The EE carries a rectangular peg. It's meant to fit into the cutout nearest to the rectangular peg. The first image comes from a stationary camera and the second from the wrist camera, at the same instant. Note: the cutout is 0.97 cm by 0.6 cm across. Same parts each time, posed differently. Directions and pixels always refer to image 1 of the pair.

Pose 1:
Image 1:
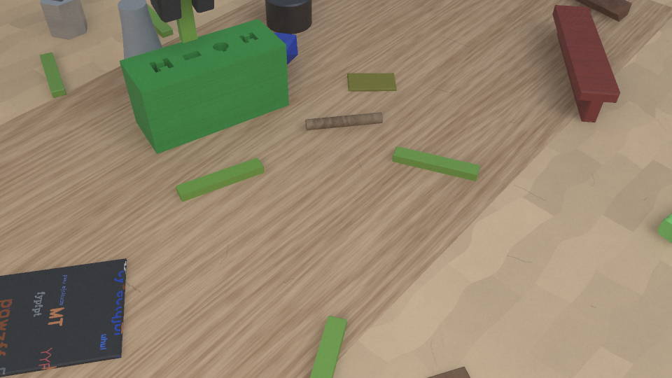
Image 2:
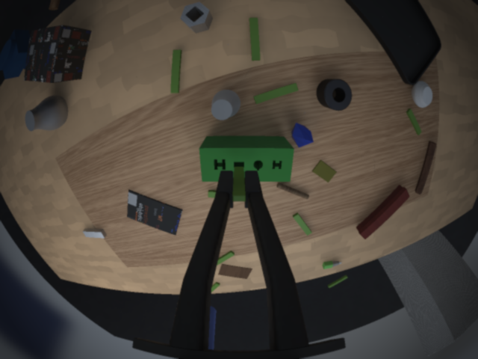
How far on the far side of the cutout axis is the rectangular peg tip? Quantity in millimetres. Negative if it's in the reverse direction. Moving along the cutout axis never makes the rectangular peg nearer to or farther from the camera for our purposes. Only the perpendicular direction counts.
0.0
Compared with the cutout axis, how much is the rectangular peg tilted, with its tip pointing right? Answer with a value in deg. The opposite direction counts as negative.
0
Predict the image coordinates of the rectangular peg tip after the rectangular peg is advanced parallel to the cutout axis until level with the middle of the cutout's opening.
(191, 55)
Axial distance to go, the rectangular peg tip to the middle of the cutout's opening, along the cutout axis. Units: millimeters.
10.1 mm

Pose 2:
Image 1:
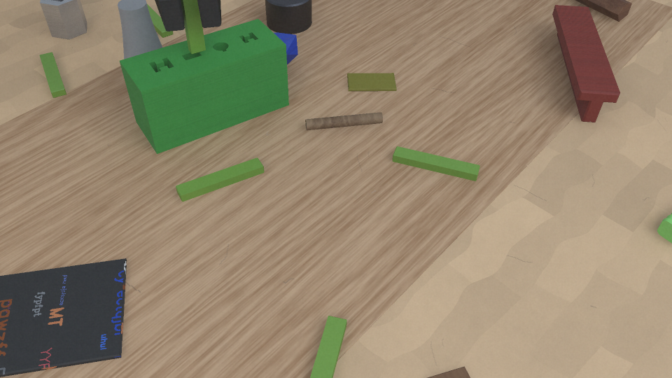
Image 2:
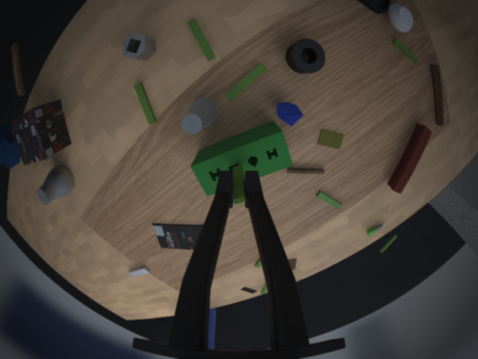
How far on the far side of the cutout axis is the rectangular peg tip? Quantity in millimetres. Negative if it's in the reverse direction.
0.9
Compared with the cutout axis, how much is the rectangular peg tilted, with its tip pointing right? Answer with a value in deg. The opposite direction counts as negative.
-1
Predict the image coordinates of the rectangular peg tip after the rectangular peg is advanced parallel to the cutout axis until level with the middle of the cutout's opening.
(197, 53)
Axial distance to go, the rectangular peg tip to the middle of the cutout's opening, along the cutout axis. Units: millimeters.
2.1 mm

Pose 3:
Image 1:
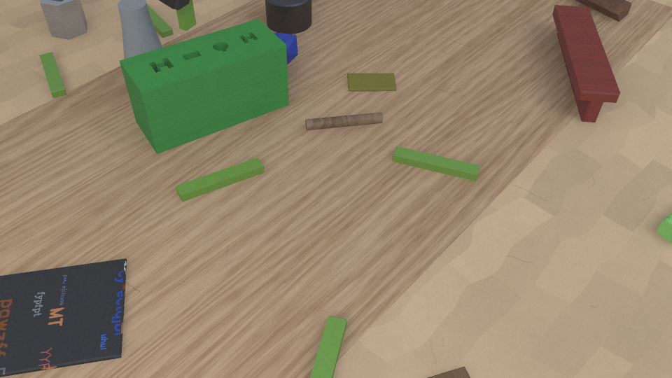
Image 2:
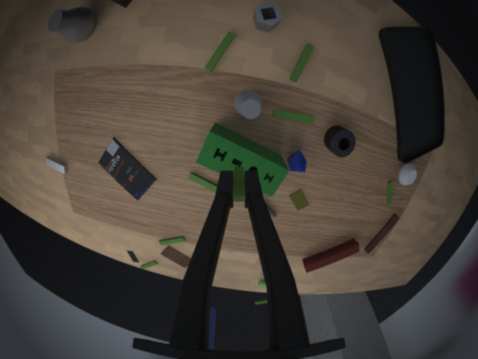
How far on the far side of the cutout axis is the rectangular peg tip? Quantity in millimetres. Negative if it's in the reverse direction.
2.0
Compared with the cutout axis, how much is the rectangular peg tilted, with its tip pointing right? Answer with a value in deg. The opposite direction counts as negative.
0
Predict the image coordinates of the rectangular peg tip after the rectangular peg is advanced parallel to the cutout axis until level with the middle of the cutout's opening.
(192, 53)
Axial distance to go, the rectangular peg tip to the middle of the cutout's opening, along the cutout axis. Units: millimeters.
16.9 mm

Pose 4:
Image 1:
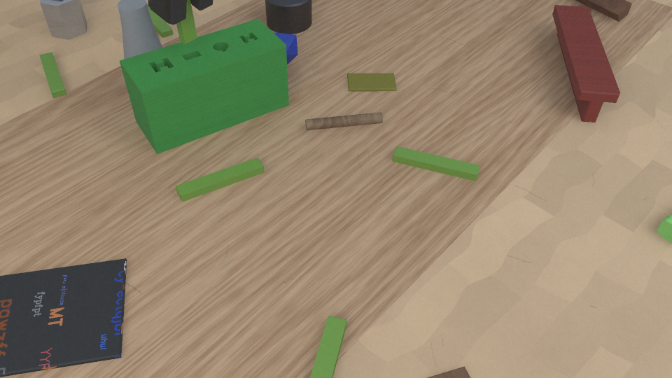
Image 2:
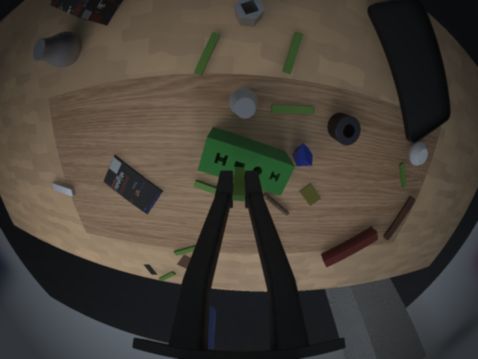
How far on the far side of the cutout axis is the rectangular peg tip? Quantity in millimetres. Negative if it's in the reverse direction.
0.0
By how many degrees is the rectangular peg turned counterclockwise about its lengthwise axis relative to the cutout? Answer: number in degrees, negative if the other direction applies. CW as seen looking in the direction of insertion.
14
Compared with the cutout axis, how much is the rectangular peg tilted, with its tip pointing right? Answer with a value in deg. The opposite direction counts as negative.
1
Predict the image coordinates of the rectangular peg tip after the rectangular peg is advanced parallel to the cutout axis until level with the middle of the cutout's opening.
(191, 55)
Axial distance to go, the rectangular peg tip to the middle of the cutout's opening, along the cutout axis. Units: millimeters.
9.8 mm

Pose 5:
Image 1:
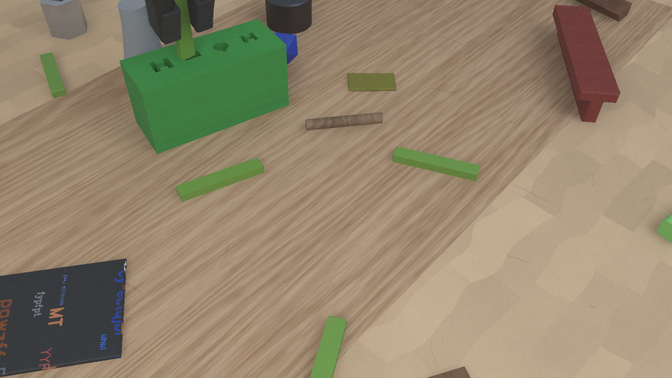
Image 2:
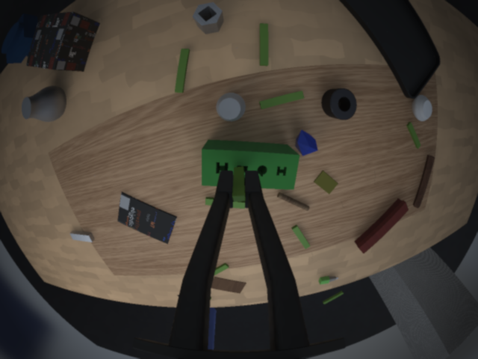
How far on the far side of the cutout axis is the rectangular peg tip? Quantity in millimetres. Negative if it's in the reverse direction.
-0.9
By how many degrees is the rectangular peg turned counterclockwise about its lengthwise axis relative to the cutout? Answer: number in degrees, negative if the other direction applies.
11
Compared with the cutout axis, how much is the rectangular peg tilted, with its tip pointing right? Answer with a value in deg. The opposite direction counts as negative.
-1
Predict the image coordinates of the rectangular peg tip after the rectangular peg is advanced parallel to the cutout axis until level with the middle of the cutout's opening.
(186, 57)
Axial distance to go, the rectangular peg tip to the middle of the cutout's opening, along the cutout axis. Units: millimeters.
0.4 mm
